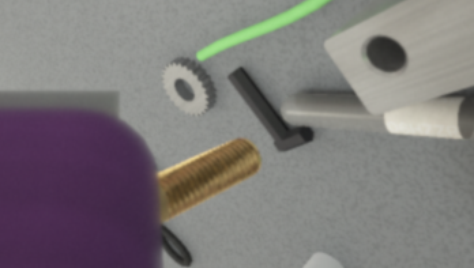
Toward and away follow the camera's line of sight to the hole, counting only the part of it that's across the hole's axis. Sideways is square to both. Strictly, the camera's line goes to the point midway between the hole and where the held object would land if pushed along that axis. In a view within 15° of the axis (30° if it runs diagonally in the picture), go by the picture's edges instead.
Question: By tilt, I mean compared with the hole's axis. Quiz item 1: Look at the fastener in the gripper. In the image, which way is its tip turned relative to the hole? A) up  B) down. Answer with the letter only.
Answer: B

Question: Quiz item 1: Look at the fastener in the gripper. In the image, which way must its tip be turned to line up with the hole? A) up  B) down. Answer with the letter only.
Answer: A

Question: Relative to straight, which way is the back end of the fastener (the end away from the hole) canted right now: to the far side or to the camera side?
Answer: Camera side

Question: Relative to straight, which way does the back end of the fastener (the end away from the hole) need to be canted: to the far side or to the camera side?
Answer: Far side

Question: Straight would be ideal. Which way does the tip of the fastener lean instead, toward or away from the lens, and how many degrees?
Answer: Away from the lens, 12°

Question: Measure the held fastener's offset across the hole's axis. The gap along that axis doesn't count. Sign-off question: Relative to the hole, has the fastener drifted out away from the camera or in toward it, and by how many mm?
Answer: Out away from the camera, 22.8 mm

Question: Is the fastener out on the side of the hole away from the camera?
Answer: Yes
